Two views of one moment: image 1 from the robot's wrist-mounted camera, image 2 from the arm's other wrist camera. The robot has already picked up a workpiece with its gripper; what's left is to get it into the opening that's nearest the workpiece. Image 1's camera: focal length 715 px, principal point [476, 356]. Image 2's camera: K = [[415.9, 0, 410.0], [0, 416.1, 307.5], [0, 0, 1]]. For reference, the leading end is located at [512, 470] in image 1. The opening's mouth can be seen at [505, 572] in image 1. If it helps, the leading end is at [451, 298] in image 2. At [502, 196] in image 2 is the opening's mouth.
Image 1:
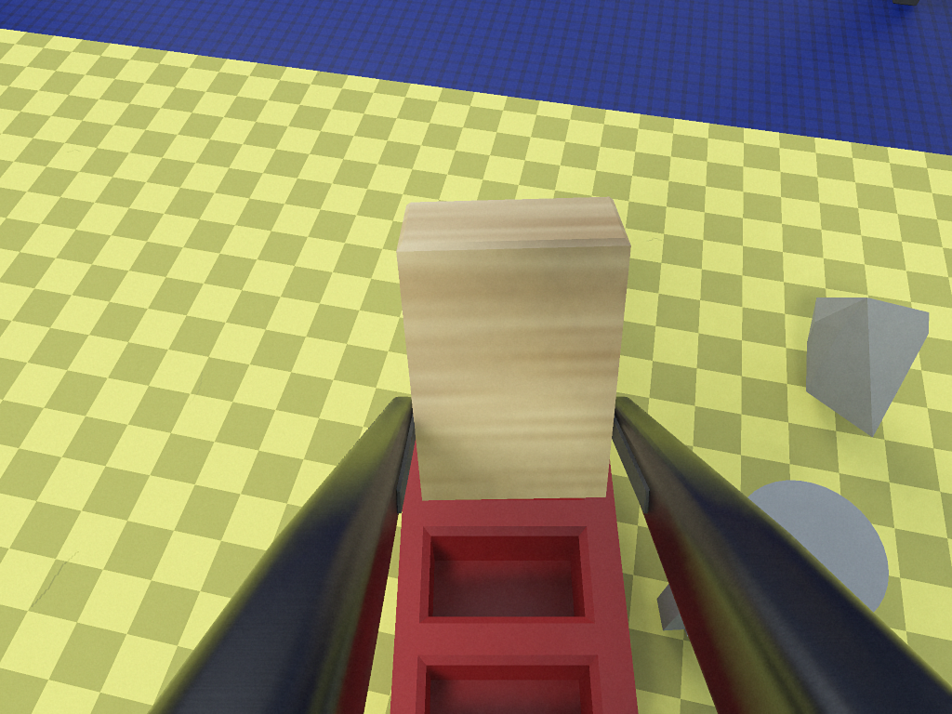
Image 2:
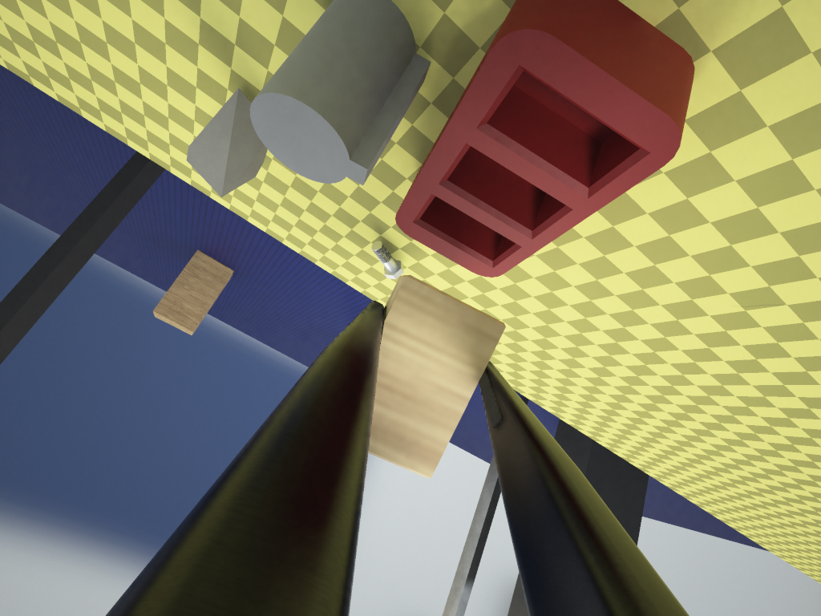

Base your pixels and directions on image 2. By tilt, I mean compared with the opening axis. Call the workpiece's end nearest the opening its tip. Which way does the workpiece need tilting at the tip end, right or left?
Left
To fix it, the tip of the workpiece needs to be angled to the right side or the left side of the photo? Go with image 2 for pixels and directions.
It needs to be angled to the left side.
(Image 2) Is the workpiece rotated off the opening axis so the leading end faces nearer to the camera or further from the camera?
nearer
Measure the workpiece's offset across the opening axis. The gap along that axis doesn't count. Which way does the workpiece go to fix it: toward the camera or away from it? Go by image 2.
Toward the camera, 9.6 mm.
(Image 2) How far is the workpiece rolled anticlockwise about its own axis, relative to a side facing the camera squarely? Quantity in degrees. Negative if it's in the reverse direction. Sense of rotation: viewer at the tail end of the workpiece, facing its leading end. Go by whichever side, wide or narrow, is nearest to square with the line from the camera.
-14
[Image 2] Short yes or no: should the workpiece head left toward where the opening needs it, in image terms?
No
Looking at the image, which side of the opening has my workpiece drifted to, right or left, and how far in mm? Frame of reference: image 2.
Left, 2.7 mm
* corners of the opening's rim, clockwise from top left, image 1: [430, 533], [579, 533], [586, 614], [427, 614]
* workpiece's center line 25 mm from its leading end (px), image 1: [511, 375]
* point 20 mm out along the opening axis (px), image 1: [509, 547]
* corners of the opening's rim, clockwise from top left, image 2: [468, 150], [564, 209], [530, 235], [444, 183]
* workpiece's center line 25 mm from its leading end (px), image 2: [419, 362]
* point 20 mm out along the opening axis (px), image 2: [484, 239]
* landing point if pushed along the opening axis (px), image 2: [488, 209]
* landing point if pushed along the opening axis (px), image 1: [505, 534]
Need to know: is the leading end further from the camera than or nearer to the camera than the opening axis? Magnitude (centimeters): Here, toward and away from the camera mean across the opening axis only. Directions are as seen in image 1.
further, 0.99 cm
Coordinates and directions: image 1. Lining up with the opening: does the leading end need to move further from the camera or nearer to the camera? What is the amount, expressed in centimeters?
nearer, 0.99 cm
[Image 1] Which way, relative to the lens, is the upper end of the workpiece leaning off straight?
Away from the lens
